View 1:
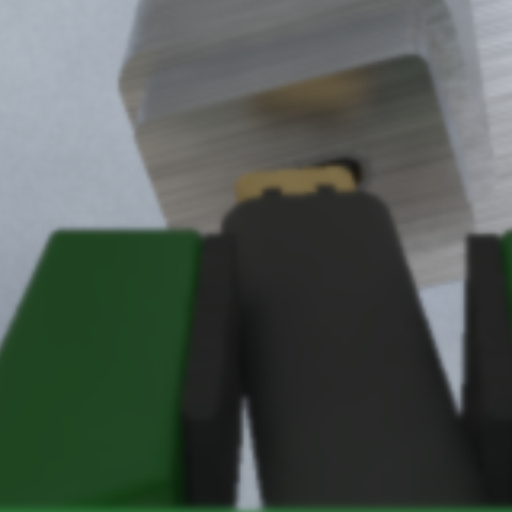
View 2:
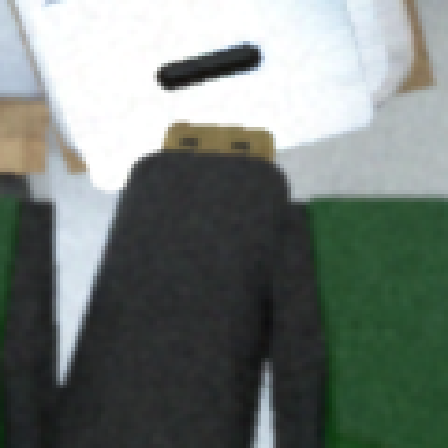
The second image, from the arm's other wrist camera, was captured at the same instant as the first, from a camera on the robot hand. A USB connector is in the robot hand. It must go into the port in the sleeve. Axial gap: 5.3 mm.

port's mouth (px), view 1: [306, 183]
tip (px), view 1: [293, 183]
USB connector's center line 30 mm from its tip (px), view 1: [355, 431]
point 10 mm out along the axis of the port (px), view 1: [303, 255]
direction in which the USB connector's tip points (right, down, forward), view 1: [-0.14, -0.39, 0.91]
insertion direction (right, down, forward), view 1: [0.00, -0.43, 0.90]
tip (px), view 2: [220, 135]
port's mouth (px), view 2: [208, 67]
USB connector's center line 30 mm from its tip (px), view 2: [160, 400]
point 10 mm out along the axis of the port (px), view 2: [211, 131]
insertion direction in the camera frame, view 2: [0.00, -0.43, 0.90]
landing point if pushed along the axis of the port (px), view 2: [218, 101]
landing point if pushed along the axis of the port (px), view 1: [295, 148]
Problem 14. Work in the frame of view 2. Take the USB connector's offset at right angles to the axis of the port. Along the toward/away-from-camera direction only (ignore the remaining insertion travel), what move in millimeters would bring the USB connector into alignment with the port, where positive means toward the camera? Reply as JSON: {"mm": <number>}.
{"mm": 2.9}
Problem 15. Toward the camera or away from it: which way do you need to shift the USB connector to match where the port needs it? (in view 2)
Toward
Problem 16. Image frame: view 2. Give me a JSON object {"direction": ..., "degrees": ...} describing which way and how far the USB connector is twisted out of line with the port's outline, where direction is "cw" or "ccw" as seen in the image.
{"direction": "cw", "degrees": 16}
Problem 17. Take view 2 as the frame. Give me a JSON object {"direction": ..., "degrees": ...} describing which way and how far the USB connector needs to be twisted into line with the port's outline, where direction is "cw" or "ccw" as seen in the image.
{"direction": "ccw", "degrees": 16}
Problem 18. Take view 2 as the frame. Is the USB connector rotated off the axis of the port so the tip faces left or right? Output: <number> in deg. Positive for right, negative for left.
+8
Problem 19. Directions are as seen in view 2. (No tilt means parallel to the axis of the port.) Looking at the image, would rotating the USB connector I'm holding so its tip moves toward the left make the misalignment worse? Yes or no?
No
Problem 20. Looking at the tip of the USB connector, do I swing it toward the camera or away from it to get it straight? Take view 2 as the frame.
Away
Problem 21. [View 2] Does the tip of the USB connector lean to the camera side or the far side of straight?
It leans to the camera side, by 2°.
